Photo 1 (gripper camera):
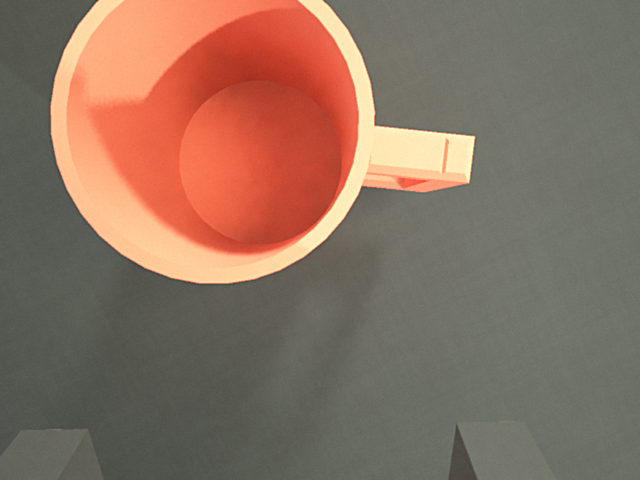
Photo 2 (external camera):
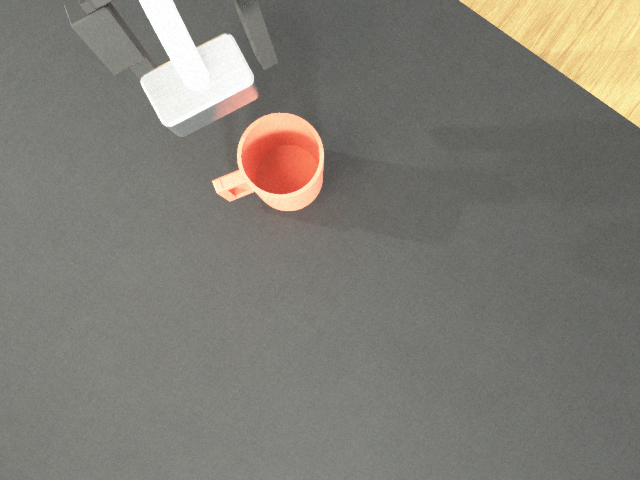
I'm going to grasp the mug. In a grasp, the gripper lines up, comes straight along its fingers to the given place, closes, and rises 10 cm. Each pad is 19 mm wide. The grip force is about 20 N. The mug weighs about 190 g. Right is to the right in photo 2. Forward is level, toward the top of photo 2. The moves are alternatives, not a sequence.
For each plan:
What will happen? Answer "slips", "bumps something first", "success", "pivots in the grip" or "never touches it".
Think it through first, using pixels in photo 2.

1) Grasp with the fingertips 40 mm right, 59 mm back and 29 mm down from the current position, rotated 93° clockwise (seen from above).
Open fingertips: (257, 129) and (292, 200)
Their height above the table: 69 mm
Way in: a finger hits the mug at (268, 114).
Answer: bumps something first

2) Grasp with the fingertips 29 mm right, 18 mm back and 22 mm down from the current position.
Open fingertips: (225, 135) and (296, 96)
Their height above the table: 76 mm
Way in: clear.
The fingers overlap it by 5 mm from their tips.
They meet a corner or a slope.
That's too steep for friction to hold.
Answer: slips
